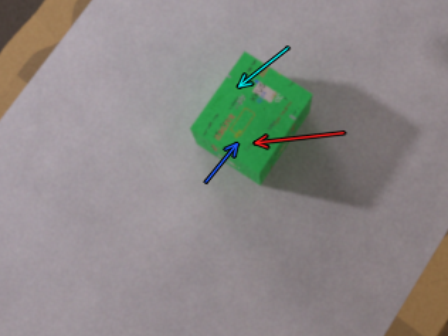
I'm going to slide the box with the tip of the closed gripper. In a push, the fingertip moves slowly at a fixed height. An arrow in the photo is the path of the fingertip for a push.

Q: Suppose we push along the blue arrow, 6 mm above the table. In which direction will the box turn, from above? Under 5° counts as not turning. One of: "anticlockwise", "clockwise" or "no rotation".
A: no rotation
